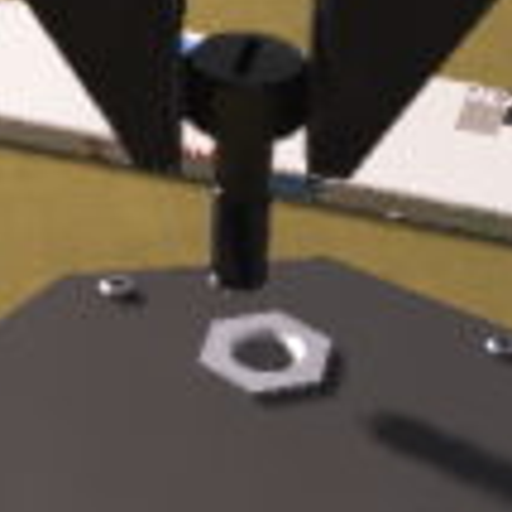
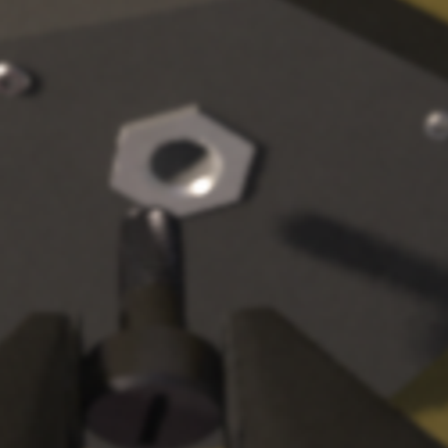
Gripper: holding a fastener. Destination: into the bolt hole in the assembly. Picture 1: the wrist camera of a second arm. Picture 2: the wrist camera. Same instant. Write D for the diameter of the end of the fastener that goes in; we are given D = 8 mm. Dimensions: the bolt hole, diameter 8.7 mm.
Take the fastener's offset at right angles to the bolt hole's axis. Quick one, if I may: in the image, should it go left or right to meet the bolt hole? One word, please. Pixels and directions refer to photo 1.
right
